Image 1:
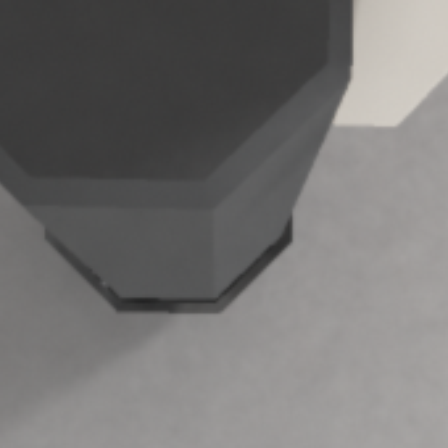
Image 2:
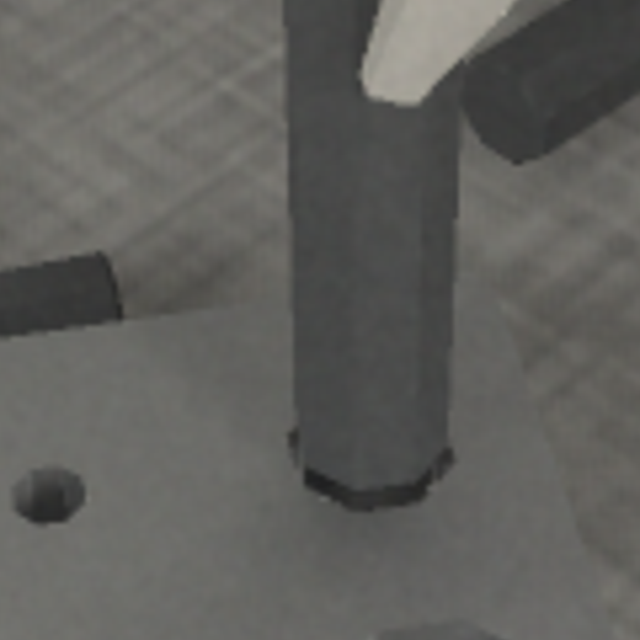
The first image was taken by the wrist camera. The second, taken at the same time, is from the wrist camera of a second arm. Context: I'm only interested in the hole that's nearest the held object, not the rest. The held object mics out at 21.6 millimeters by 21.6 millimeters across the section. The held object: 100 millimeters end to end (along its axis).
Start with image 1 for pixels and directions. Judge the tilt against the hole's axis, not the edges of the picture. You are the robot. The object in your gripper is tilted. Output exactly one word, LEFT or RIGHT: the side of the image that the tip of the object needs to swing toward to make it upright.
LEFT
